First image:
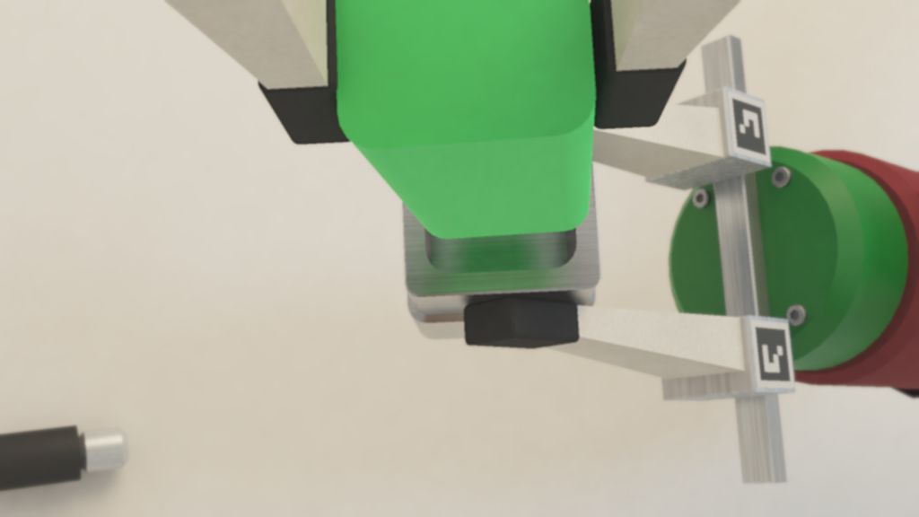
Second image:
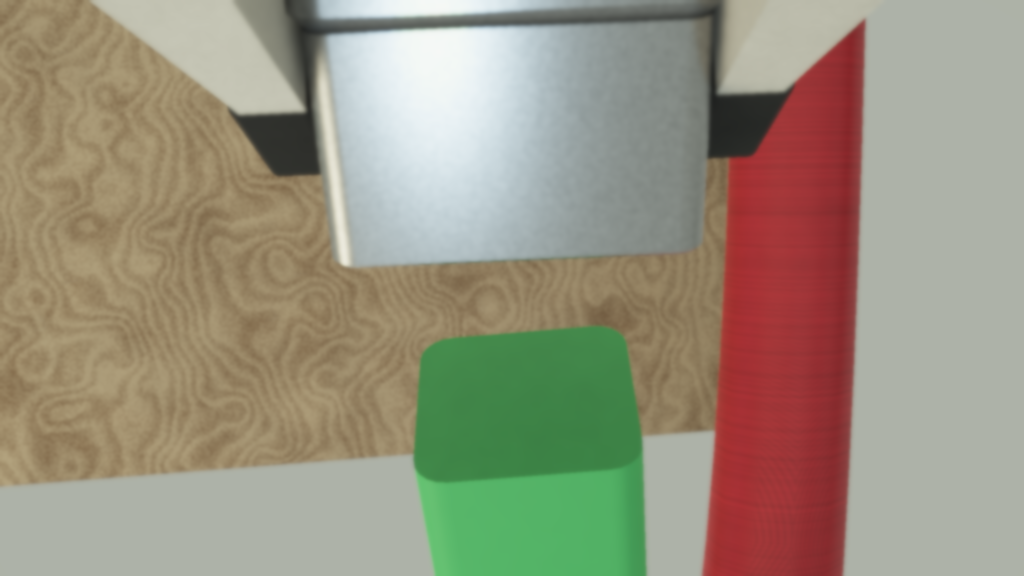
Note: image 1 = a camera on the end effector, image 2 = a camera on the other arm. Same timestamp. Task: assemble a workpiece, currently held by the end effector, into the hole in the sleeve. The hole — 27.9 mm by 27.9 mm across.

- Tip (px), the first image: (501, 152)
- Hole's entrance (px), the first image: (498, 197)
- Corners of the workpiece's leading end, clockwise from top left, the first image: (415, 78), (580, 64), (591, 229), (422, 240)
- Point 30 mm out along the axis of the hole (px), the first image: (499, 148)
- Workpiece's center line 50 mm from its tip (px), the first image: (468, 42)
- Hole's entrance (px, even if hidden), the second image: (514, 182)
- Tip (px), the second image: (525, 398)
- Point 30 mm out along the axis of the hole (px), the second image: (523, 405)
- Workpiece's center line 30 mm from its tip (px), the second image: (543, 564)
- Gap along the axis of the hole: 28.8 mm
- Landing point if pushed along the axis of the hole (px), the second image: (516, 182)
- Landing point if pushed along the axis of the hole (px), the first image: (499, 198)
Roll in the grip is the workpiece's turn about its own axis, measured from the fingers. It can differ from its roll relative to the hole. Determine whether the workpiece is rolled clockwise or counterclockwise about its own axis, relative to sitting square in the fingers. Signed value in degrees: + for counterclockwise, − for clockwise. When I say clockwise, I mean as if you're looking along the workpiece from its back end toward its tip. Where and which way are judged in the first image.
0
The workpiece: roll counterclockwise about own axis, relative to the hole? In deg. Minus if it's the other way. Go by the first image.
0
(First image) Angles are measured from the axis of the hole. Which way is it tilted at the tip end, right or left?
right
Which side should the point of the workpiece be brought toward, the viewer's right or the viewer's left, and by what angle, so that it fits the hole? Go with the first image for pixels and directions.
The viewer's left, 5°
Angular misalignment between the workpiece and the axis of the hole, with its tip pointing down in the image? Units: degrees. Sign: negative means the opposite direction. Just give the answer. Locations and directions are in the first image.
-3
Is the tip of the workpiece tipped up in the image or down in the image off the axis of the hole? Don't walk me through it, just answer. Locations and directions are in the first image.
Up
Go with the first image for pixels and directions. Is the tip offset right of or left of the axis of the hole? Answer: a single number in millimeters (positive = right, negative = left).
0.2
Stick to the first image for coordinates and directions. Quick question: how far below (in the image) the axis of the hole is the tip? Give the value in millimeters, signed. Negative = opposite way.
0.2
